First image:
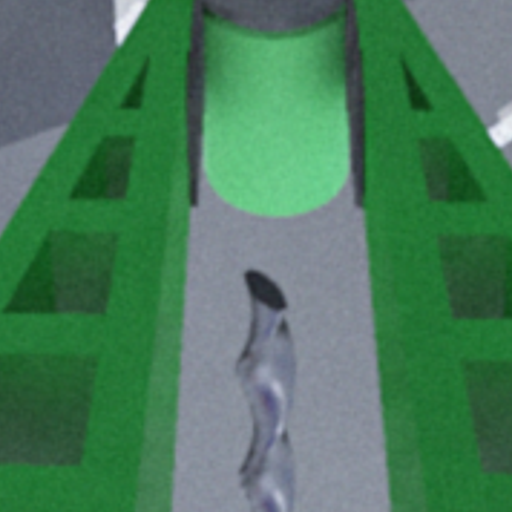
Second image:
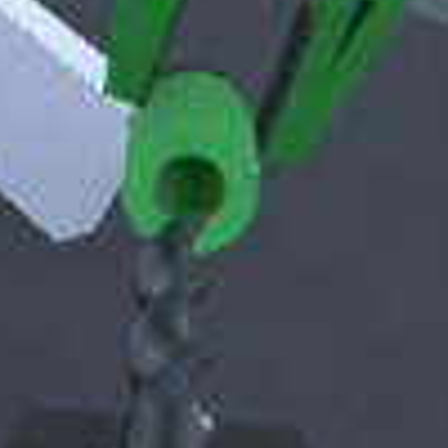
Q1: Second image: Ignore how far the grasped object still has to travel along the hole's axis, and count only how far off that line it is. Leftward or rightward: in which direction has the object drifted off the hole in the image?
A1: Leftward
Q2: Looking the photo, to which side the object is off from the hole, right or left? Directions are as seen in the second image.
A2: Left
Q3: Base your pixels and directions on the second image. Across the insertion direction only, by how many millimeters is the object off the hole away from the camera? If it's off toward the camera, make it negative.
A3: -1 mm
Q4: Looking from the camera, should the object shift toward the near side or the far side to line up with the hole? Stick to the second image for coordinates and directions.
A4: Far side
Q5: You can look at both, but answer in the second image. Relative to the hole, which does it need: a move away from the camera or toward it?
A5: away
